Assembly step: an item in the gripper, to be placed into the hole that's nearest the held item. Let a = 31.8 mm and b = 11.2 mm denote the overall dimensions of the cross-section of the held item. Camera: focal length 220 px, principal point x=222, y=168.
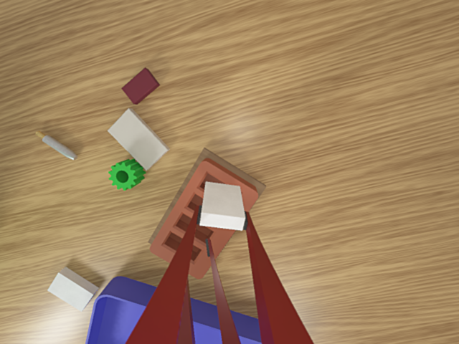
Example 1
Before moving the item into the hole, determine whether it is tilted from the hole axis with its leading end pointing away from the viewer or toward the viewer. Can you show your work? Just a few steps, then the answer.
If it were straight, the item would be seen about 18° from end-on
It's seen about 28° from end-on
Its back end leans 28 - 18 = 10° away from the viewer, so its leading end points toward the viewer
Final answer: Toward

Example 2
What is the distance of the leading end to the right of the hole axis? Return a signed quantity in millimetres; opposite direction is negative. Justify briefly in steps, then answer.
Leading end at x=222, y=189, hole at x=219, y=190
Gap along the axis ≈ 9.9 mm
Pushed straight in, it lands at x=222, y=186
Its miss has a component of 2.1 px to the right
Scale that way ≈ 1.02 px/mm
Offset = 2.1 / 1.02 = 2.1 mm
Final answer: 2.1

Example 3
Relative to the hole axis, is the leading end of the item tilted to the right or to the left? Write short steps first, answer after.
Leading end at x=222, y=189
30 mm back along its center line: x=222, y=206
If it were straight, that would be at x=219, y=200
The difference has a component of 4.0 px to the right
At about 1.25 px/mm, that's 4.0 / 1.25 = 3.2 mm
Its back end leans asin(3.2 / 30) = 6° that way, so its leading end points to the left
Final answer: Left

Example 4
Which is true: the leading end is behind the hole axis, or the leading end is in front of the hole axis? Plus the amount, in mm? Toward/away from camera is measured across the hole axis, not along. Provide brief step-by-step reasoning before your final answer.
Leading end at x=222, y=189, hole at x=219, y=190
Gap along the axis ≈ 9.9 mm
Pushed straight in, it lands at x=222, y=186
Its miss has a component of 4.8 px toward the viewer
Scale that way ≈ 0.98 px/mm
Offset = 4.8 / 0.98 = 4.9 mm
Final answer: In front, 4.9 mm

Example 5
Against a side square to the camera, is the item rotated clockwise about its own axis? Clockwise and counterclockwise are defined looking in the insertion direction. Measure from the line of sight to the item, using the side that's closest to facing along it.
Yes

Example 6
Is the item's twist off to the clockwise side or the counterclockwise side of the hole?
counterclockwise

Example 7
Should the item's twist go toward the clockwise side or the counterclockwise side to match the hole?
clockwise
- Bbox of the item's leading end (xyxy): [204, 181, 239, 196]
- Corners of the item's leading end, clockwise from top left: x=205, y=181, x=239, y=186, x=237, y=196, x=204, y=192
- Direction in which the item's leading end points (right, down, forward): [-0.01, -0.39, 0.92]
